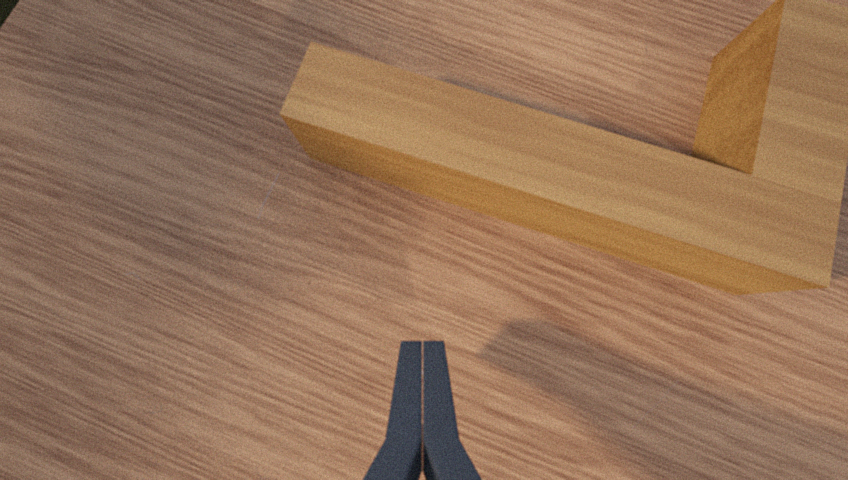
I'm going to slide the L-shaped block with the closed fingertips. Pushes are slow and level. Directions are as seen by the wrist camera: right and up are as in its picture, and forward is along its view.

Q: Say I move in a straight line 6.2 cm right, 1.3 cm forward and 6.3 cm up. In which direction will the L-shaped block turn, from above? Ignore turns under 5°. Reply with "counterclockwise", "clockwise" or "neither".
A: neither
